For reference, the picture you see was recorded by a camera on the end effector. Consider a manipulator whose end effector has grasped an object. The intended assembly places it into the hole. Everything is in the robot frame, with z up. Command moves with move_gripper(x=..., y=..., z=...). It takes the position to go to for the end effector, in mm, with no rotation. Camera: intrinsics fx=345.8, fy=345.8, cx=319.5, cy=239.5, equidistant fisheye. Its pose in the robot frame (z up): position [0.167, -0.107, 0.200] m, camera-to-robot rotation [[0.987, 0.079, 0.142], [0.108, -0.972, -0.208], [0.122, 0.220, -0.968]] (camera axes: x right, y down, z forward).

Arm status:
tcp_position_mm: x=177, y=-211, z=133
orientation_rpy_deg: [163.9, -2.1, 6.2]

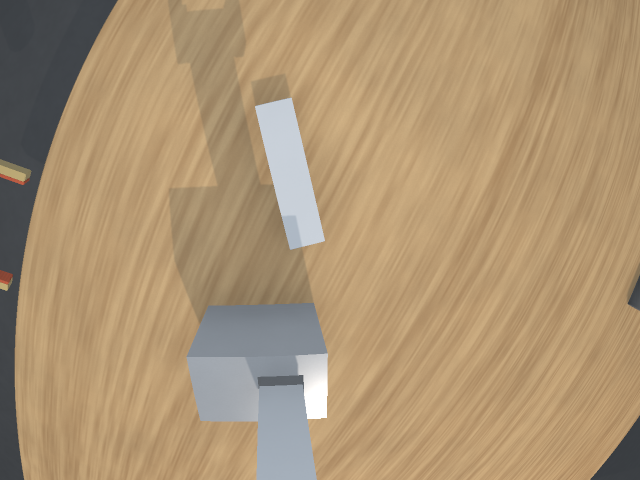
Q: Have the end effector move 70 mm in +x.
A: move_gripper(x=247, y=-211, z=133)

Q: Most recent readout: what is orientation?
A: [163.9, -2.1, 6.2]
